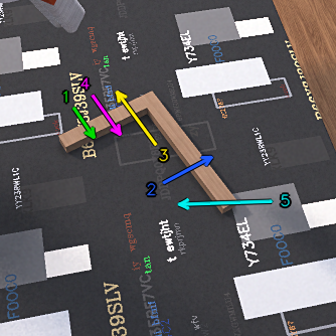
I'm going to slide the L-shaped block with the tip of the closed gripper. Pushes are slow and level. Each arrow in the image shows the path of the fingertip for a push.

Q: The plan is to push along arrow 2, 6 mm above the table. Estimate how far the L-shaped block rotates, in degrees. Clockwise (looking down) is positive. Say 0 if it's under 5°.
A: -20
